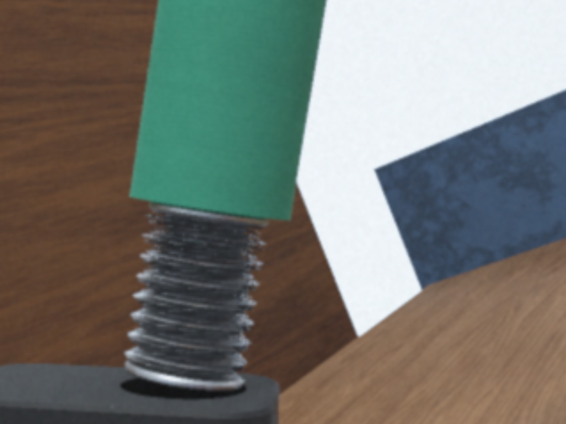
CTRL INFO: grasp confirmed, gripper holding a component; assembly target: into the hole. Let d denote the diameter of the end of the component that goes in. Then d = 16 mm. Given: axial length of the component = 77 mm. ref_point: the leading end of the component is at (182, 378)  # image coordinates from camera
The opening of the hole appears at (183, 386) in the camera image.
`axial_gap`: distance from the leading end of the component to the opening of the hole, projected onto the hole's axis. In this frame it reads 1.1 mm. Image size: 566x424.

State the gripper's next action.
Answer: Swing the component's back end 8° left, pivoting on its leading end. Then push it straight in.
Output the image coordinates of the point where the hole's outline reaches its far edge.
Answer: (183, 374)
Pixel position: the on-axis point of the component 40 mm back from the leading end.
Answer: (232, 65)
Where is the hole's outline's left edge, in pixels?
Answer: (119, 384)
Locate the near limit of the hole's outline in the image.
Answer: (182, 399)
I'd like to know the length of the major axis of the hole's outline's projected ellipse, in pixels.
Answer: 127 px
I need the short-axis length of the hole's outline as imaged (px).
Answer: 25 px
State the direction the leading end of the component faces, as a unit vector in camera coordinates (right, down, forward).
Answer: [-0.14, 0.98, 0.14]
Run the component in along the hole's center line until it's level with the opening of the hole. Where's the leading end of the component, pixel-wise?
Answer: (182, 386)
